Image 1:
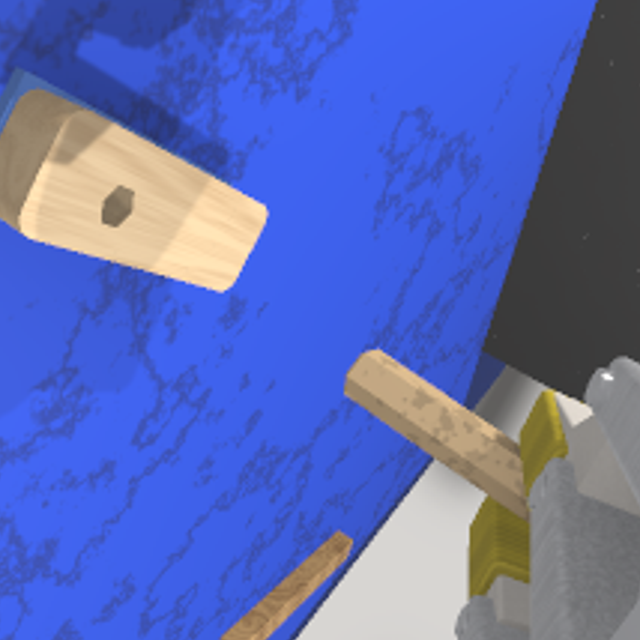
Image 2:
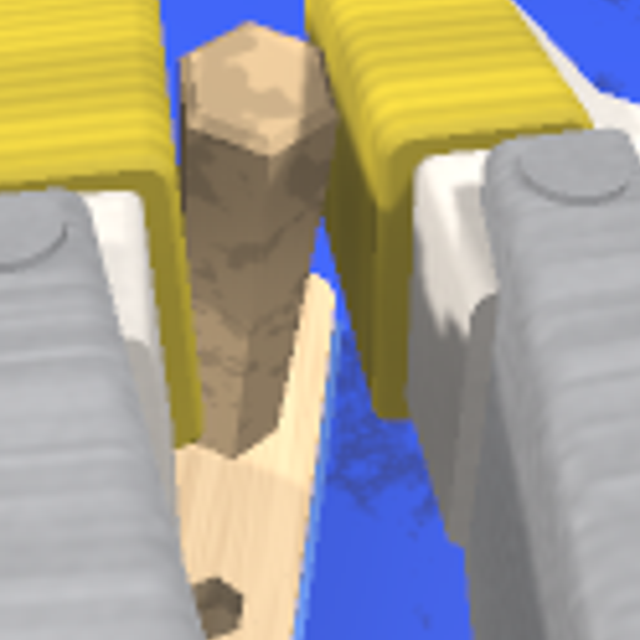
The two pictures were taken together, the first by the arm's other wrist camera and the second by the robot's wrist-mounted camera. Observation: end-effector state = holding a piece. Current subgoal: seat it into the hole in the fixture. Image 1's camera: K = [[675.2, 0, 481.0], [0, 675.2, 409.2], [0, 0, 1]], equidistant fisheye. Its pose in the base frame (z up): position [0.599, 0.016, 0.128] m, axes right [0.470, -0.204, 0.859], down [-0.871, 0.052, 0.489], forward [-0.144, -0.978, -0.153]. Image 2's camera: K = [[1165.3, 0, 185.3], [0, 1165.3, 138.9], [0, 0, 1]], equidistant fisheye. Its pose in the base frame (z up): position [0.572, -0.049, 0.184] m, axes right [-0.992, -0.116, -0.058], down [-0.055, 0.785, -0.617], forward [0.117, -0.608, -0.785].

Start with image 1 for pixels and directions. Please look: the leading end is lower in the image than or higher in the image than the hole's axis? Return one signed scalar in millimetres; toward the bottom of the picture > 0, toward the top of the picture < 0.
4

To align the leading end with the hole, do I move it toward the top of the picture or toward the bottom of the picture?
Up

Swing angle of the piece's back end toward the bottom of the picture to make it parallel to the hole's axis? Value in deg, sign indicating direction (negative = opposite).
-4

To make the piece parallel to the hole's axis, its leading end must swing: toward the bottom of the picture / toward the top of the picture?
Down

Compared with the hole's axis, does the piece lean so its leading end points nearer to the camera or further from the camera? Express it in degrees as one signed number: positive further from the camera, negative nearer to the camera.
1

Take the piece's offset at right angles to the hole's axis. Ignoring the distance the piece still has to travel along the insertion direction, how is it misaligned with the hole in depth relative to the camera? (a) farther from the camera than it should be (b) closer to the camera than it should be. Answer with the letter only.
a

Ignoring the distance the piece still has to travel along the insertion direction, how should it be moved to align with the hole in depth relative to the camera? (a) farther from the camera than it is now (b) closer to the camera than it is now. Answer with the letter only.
b

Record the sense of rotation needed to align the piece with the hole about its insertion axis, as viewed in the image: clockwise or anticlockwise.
clockwise

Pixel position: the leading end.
(358,369)

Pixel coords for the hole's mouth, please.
(117,206)

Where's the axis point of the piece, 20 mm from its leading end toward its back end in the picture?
(452,434)

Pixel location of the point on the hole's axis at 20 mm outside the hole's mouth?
(178,241)

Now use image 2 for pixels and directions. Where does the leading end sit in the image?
(226,412)

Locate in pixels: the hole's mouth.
(211,608)

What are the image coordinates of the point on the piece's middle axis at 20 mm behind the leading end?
(237,308)

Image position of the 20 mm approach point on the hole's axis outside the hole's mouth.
(205,567)

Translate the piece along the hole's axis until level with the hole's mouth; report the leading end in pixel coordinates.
(239,605)

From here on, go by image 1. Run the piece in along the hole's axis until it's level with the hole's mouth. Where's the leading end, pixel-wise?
(113,224)

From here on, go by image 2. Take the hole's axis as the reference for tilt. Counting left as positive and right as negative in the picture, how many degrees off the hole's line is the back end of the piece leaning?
-4°

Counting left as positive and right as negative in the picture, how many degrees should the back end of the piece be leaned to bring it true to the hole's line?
4°
